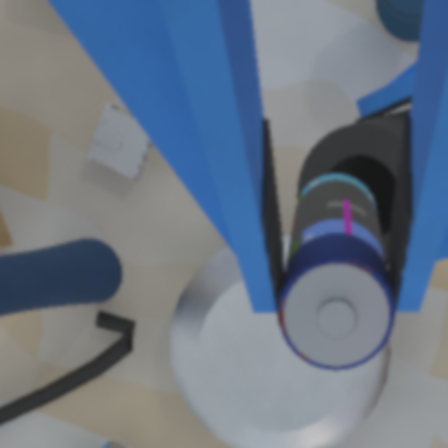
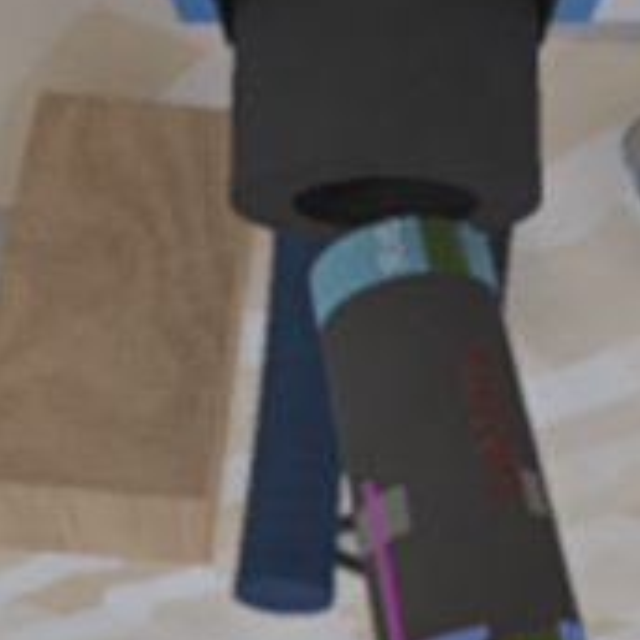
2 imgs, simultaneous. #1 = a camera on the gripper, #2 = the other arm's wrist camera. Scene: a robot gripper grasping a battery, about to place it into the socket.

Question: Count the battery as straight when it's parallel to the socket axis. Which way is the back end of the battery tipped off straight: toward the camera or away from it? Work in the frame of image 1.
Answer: The back end is tipped toward the camera.

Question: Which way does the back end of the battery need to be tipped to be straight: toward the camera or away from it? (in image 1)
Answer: The back end needs to be tipped away from the camera.

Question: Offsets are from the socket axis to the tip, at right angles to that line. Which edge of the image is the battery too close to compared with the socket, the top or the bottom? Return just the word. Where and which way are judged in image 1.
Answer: bottom

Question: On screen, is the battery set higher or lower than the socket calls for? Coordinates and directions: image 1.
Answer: lower

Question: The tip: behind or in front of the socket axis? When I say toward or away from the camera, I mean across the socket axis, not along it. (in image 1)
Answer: behind

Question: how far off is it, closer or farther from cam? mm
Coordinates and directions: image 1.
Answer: farther, 5.1 mm

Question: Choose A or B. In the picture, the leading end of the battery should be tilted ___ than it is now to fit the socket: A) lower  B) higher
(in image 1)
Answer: A
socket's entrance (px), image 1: (360, 200)
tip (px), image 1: (335, 217)
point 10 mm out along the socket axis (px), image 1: (345, 207)
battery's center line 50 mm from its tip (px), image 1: (336, 287)
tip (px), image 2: (398, 265)
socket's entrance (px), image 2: (386, 205)
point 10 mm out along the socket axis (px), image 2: (386, 303)
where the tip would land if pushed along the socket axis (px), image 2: (398, 218)
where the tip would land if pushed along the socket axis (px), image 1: (342, 213)

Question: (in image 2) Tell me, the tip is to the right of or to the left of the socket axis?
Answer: right

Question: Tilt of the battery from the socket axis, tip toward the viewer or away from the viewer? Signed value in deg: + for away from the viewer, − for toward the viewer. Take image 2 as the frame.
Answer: 18

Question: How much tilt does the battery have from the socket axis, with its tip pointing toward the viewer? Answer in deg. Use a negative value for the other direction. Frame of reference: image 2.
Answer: -18
